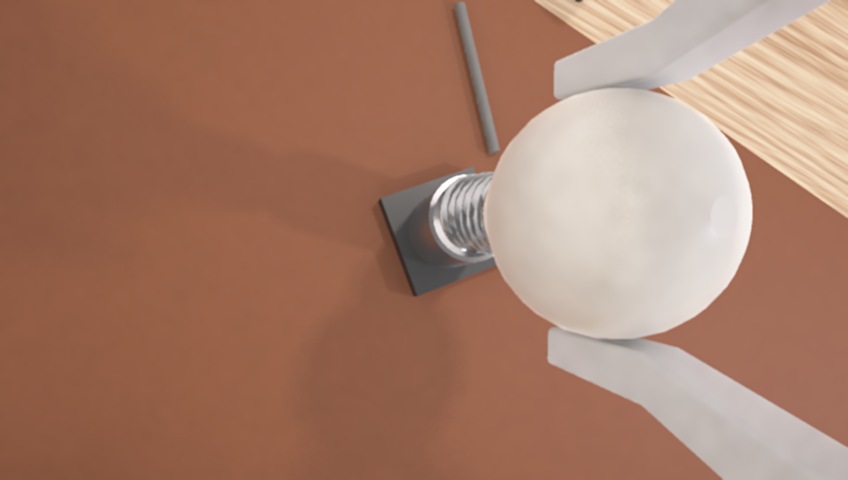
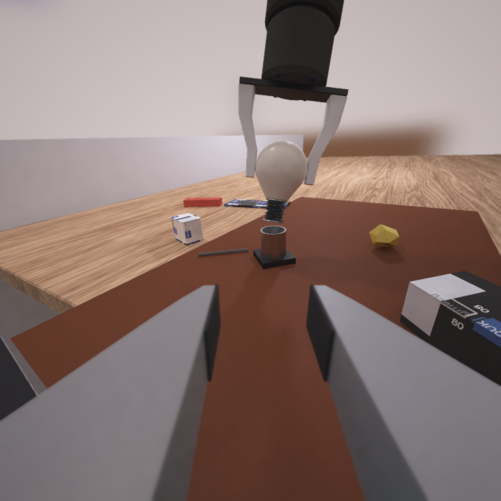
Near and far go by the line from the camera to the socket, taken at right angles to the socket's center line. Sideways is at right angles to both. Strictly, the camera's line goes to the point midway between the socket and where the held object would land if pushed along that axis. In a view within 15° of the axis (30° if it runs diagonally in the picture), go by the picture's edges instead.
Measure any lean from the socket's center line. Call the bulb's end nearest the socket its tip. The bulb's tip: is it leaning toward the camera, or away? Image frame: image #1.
toward

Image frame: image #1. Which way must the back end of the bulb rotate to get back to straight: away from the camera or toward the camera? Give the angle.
Toward the camera, 9°

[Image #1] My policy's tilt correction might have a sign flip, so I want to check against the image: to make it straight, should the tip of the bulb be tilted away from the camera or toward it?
The tip should be tilted away from the camera.

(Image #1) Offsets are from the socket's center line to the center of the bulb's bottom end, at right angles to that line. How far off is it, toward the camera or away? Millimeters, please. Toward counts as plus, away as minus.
+4 mm

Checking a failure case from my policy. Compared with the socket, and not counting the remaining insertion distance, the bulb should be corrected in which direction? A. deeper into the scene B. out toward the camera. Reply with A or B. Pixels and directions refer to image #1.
A

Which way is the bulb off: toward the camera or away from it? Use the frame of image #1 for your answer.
Toward the camera, 4 mm.

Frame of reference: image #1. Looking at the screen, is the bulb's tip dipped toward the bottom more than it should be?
No

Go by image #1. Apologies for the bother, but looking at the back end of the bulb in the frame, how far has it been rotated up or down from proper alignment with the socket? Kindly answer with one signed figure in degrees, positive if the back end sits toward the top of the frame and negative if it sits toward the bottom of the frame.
-14°
